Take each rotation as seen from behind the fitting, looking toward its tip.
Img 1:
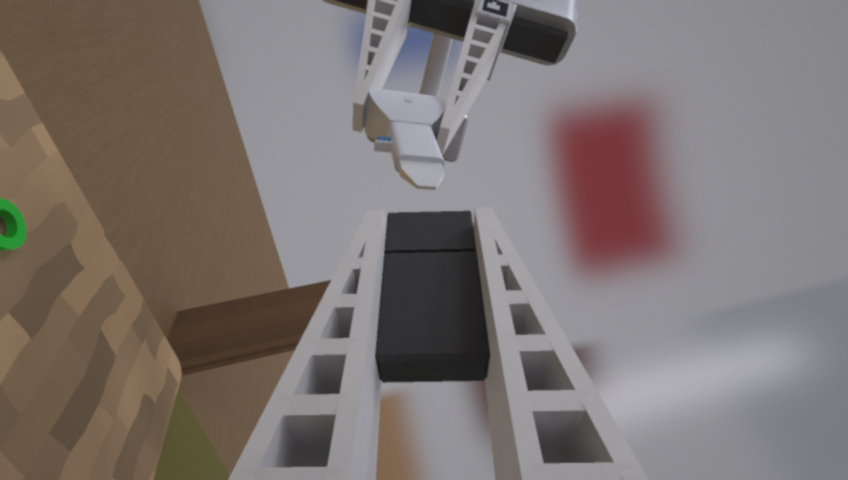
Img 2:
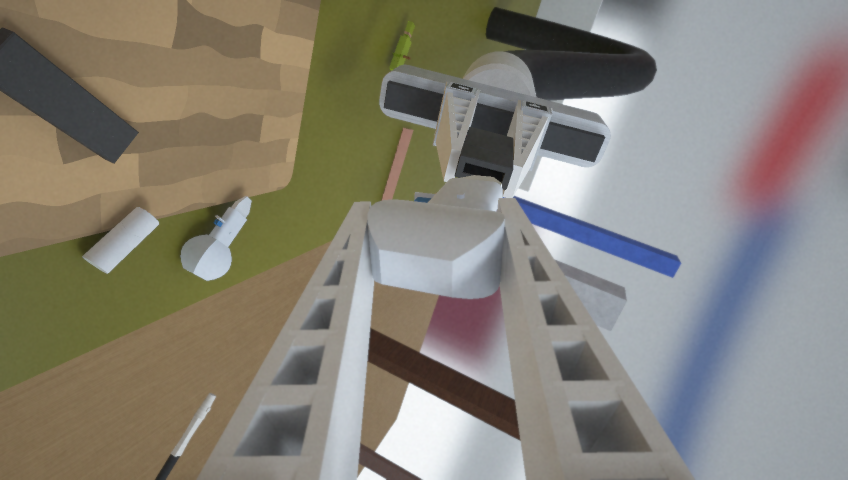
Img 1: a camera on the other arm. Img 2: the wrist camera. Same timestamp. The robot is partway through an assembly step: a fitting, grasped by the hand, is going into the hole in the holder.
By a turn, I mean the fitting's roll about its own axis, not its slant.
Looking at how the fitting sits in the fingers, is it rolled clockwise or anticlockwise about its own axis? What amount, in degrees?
Clockwise, 1 degree
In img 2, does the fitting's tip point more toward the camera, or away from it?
Away
